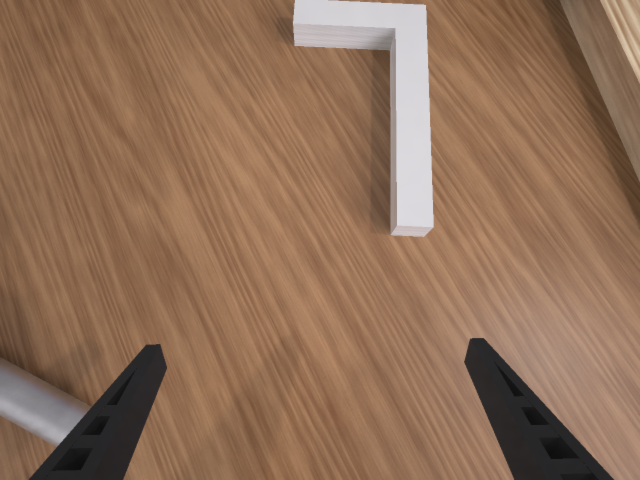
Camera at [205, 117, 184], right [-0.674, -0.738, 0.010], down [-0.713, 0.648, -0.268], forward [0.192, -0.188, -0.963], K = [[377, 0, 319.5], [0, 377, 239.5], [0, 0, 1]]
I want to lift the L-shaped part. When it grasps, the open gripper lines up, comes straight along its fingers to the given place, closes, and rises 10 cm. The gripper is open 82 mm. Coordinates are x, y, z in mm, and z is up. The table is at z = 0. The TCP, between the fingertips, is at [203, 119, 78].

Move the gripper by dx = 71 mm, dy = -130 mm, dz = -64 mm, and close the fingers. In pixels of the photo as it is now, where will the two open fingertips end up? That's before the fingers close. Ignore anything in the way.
[330, 78] and [483, 77]

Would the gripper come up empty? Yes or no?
No
